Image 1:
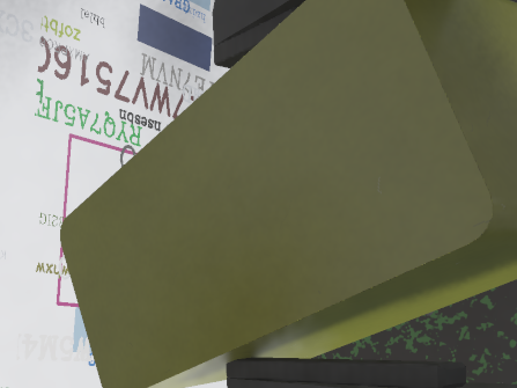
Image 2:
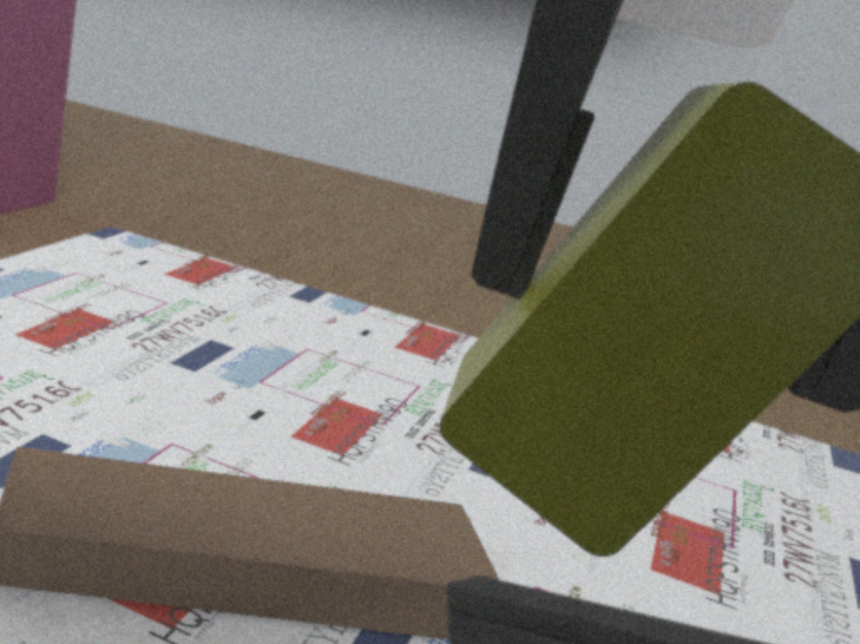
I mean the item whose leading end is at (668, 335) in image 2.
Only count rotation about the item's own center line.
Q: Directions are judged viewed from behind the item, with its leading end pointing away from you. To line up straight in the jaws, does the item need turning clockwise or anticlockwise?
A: Clockwise

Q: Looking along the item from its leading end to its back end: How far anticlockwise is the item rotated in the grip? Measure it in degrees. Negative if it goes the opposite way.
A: -19

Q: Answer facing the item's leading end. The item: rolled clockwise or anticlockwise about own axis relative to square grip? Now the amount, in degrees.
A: 19° clockwise

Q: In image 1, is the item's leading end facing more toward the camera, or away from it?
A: Away

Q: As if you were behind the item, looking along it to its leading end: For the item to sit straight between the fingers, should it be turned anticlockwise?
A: No
